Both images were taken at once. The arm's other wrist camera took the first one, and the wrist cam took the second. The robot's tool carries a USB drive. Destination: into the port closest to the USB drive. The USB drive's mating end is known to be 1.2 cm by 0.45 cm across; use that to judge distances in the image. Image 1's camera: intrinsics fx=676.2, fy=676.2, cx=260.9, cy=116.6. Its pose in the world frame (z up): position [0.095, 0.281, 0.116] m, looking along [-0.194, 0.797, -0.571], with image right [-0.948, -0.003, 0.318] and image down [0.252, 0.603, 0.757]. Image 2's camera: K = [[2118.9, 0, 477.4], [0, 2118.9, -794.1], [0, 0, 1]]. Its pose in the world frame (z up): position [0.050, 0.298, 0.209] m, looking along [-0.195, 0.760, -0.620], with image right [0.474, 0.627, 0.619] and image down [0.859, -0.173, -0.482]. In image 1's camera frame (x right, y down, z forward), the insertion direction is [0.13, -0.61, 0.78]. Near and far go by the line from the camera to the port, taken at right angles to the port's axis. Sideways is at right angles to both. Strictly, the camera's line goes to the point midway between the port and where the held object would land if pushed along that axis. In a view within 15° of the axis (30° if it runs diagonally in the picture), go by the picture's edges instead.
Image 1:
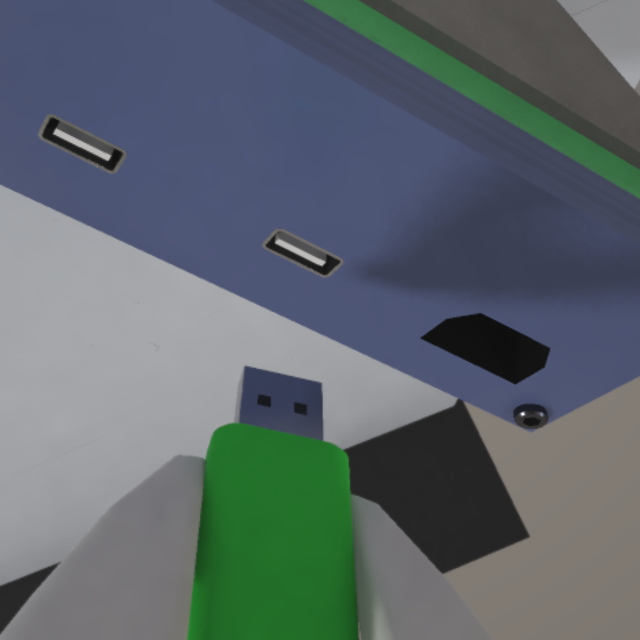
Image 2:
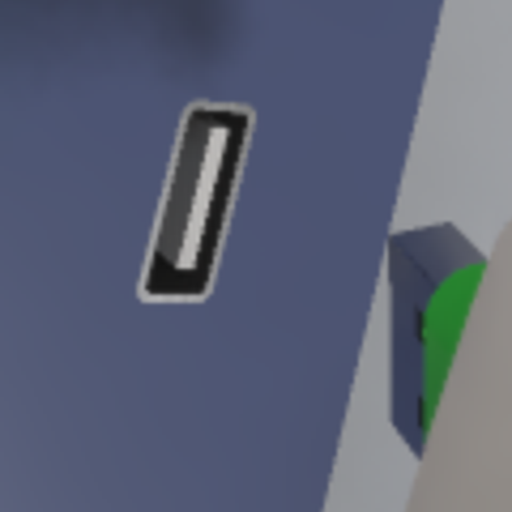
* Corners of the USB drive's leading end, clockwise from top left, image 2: (387, 233), (452, 219), (455, 408), (389, 425)
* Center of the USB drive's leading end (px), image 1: (279, 383)

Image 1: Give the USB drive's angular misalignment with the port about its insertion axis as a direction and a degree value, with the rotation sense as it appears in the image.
anticlockwise 17 deg

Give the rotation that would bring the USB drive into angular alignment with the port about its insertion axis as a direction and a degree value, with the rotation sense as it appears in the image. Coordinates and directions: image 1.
clockwise 17 deg

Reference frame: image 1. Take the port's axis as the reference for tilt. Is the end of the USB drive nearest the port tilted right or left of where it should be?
left

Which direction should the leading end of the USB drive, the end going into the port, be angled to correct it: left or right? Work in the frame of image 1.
right
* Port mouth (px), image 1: (302, 253)
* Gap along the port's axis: 21.9 mm

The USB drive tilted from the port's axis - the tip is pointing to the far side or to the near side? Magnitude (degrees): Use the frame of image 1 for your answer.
11° to the far side

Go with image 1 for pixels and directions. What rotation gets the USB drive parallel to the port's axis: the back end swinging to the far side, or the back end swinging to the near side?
Far side

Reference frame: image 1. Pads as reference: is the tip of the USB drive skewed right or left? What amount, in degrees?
2° left
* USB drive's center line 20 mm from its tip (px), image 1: (274, 512)
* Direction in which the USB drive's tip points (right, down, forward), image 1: [0.06, -0.45, 0.89]
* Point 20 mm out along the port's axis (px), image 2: (345, 321)

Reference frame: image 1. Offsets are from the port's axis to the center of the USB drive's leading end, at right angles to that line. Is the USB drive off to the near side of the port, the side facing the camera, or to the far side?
far

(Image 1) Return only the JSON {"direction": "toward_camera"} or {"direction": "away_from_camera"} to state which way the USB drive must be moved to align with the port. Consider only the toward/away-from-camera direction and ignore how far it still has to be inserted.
{"direction": "toward_camera"}
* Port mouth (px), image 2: (197, 201)
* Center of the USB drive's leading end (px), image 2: (421, 321)

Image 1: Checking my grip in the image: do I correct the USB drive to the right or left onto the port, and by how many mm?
Right, 1.4 mm

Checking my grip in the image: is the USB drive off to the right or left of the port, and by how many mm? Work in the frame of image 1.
Left, 1.4 mm
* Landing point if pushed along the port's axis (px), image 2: (252, 192)
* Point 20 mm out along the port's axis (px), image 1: (292, 356)
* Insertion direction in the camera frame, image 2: [-0.58, 0.01, 0.82]
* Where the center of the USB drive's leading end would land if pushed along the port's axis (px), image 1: (293, 268)
